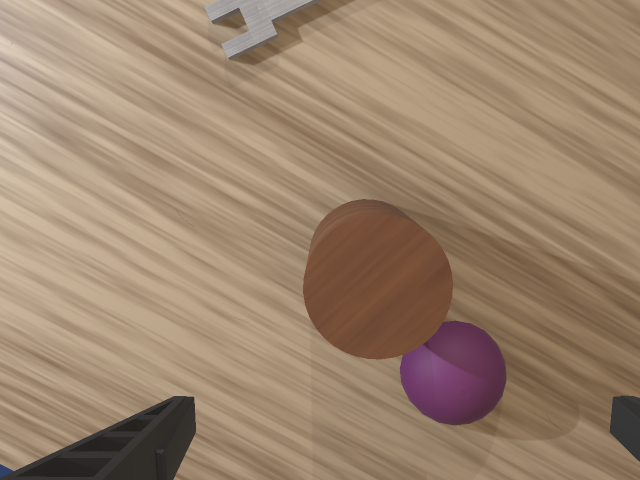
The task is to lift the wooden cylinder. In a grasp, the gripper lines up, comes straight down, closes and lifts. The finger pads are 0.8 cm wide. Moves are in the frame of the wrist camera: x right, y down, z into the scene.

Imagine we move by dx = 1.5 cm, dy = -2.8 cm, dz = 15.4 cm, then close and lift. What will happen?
It's held firmly, and lifts cleanly.
